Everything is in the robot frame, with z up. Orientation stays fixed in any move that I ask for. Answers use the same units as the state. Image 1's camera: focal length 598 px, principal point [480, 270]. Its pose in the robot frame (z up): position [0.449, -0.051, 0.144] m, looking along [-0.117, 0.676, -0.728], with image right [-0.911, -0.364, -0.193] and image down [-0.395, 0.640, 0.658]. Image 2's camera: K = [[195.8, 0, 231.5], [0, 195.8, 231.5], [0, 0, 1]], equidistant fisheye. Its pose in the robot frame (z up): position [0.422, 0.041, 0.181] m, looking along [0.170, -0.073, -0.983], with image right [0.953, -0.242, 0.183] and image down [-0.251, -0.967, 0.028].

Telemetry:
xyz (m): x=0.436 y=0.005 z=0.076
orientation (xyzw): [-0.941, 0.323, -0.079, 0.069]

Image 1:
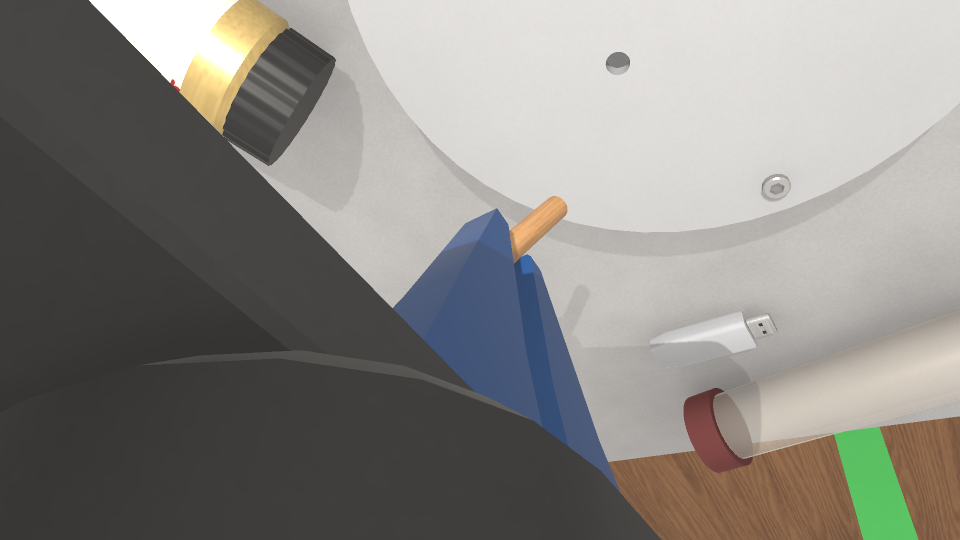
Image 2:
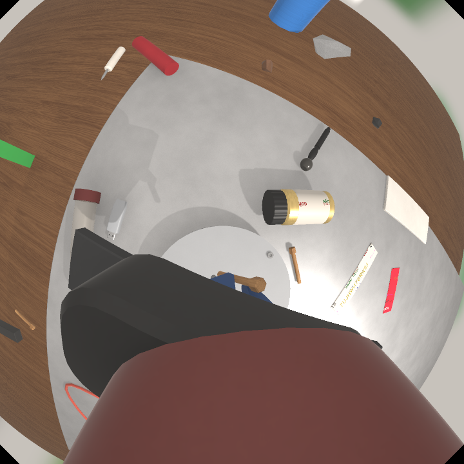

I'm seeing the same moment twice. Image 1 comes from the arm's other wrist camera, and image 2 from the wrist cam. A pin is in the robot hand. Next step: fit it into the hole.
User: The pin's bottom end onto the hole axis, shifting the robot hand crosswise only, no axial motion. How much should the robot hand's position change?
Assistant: x=-0.004 y=-0.012 z=0.000
